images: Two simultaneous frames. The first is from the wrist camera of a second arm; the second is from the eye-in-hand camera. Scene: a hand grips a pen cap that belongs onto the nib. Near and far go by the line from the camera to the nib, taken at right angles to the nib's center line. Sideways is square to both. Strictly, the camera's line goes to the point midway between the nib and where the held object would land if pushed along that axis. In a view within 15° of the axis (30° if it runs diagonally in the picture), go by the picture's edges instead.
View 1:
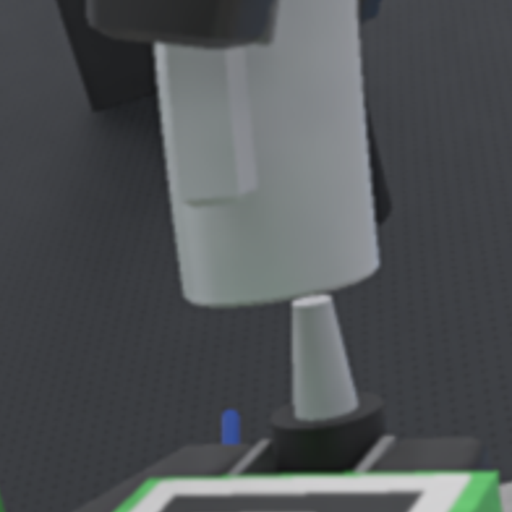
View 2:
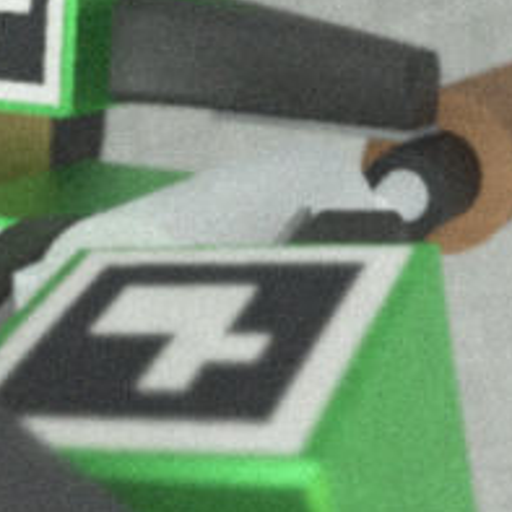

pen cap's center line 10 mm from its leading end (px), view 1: [263, 117]
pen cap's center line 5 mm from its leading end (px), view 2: [281, 231]
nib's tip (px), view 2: [376, 211]
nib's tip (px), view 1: [311, 300]
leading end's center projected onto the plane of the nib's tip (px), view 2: [314, 212]
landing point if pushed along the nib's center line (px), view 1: [287, 320]
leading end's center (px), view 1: [281, 282]
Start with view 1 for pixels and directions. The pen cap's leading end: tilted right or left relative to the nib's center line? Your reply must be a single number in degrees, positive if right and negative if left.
0
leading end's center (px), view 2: [304, 218]
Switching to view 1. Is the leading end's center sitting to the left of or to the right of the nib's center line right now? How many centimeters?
left, 0.17 cm
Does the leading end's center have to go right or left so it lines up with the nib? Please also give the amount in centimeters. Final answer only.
right, 0.17 cm
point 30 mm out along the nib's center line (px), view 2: [222, 306]
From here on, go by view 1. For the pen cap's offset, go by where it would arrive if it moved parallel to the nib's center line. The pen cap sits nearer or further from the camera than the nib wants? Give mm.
Nearer, 4.8 mm.
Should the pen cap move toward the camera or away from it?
away
